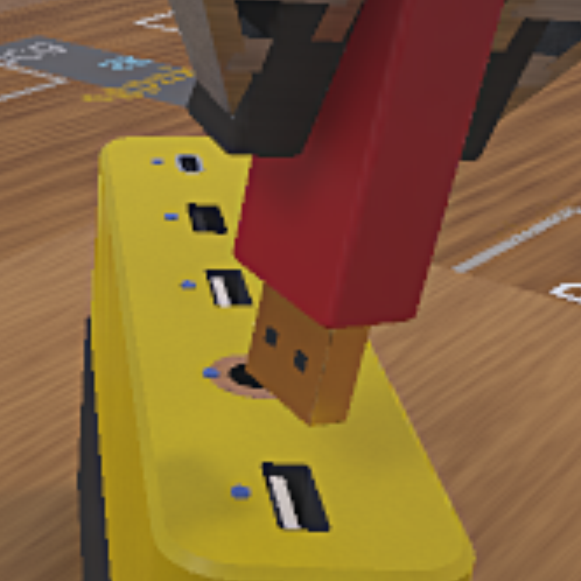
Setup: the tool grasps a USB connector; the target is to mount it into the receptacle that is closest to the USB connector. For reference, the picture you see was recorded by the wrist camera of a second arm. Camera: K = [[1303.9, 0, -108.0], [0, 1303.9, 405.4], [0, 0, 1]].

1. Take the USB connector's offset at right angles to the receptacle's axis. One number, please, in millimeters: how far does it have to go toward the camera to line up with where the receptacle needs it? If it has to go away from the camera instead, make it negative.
+5.6 mm

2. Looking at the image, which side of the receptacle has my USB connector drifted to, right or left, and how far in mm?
Left, 1.5 mm

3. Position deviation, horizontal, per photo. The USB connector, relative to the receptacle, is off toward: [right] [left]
Left

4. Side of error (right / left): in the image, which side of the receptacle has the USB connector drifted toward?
Left

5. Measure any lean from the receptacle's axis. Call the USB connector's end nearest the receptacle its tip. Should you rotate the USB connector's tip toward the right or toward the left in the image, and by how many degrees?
Toward the right, 4°

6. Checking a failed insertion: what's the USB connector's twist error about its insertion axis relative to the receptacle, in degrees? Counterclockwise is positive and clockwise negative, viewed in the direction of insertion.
23°

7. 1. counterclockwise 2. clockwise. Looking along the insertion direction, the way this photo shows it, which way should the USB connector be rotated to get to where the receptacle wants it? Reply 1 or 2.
2
